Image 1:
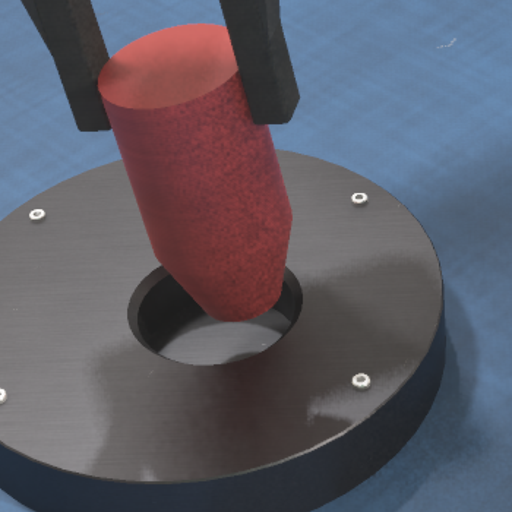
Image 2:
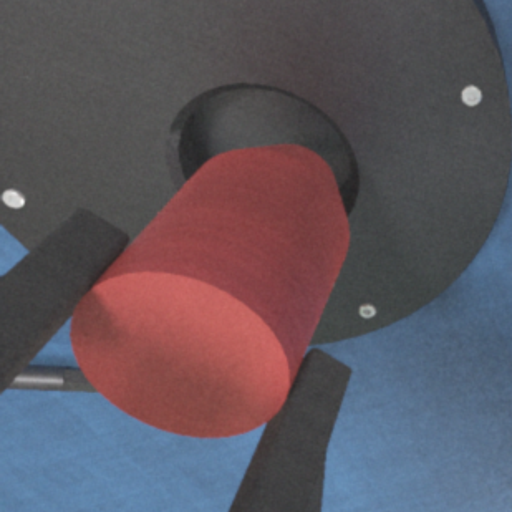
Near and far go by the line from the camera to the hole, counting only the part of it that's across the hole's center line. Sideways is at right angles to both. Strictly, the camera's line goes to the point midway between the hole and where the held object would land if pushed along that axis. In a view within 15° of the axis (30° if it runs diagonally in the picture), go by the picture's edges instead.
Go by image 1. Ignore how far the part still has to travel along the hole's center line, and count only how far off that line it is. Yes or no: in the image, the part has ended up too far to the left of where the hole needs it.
No
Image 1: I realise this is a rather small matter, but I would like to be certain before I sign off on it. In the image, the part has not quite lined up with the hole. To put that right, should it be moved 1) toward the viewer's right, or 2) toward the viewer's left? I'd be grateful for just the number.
2
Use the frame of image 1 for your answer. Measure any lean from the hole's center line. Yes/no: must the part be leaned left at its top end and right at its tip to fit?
no
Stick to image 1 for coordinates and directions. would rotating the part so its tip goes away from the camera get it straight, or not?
yes
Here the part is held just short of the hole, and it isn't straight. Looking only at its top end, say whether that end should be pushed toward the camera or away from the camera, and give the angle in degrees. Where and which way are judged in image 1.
Toward the camera, 3°
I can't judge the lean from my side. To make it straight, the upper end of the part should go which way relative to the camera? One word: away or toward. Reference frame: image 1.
toward
